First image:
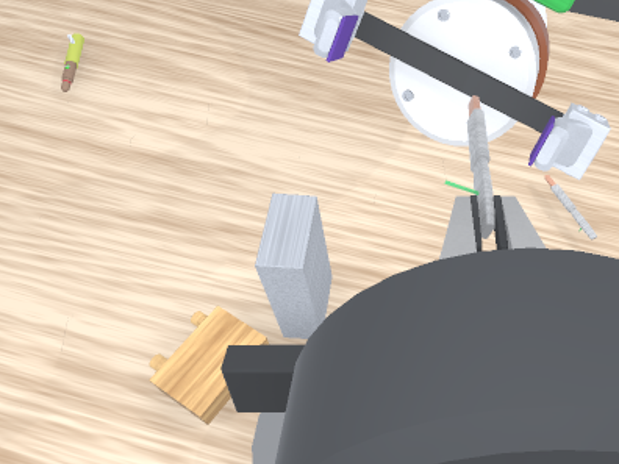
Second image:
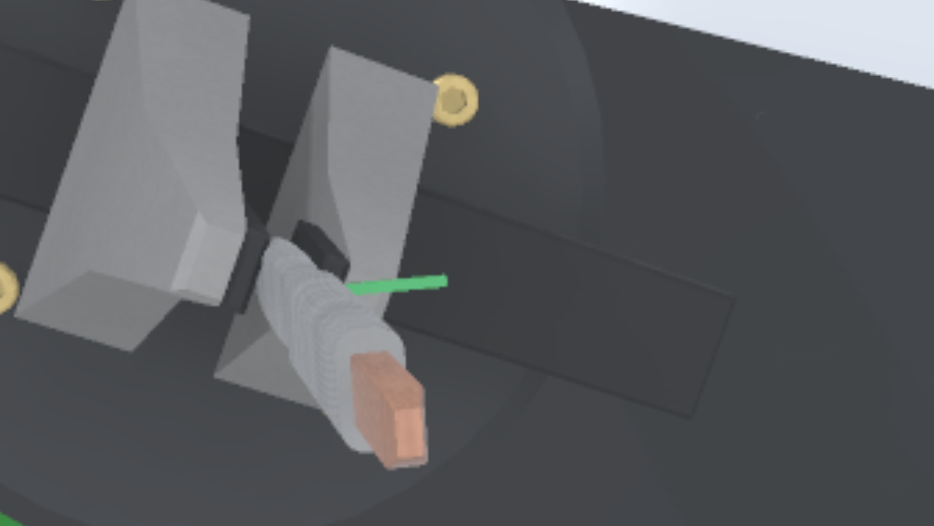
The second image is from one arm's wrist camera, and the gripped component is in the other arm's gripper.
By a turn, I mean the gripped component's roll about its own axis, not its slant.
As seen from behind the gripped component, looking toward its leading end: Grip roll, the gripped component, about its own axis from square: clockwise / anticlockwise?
Clockwise

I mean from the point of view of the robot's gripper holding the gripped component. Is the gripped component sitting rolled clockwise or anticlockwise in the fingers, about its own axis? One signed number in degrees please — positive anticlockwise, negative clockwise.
-23
